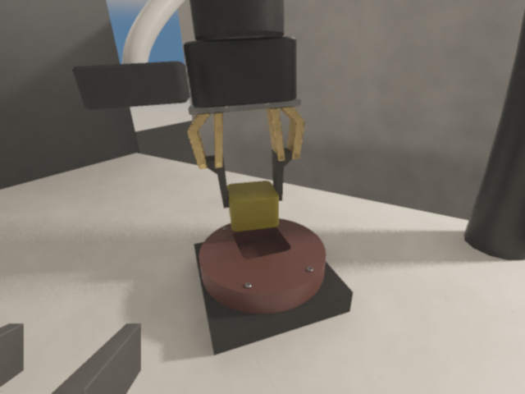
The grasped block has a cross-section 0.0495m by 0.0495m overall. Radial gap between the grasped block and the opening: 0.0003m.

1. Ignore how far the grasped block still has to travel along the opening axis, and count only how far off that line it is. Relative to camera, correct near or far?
Near
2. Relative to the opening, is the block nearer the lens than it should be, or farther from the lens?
Farther
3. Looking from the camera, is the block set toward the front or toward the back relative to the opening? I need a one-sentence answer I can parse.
It is set toward the back.
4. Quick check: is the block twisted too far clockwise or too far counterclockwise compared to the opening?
clockwise
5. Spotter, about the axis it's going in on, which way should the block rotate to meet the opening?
Counterclockwise
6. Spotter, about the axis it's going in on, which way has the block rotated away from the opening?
Clockwise
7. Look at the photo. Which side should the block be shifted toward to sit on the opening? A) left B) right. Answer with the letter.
B
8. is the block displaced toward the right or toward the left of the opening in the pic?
toward the left
